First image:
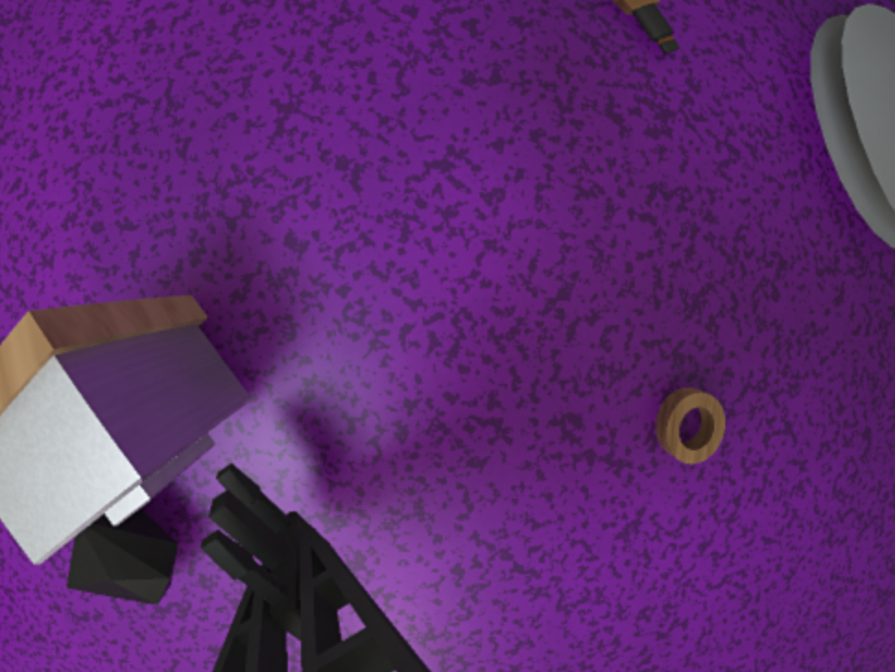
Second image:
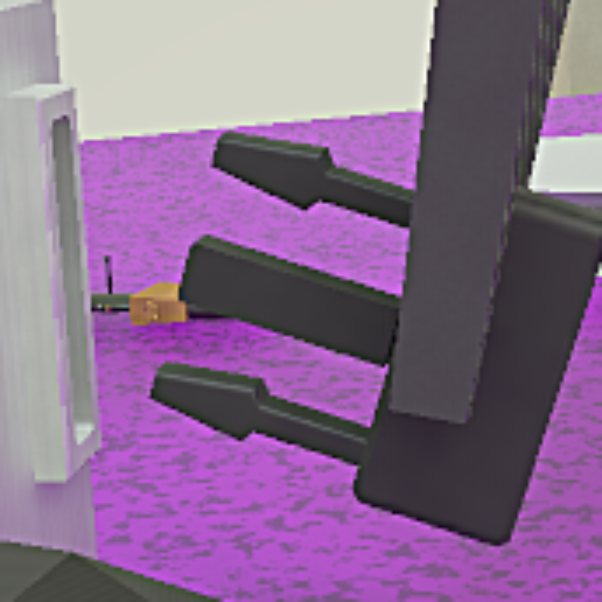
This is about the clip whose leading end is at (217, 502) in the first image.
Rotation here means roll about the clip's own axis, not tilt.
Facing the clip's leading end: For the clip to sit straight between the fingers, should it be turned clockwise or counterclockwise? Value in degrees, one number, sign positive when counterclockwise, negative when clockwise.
8

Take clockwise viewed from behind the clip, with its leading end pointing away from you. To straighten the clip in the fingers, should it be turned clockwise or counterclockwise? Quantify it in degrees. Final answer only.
8 degrees clockwise

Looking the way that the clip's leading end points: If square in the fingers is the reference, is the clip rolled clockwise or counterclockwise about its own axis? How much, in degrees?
8 degrees counterclockwise
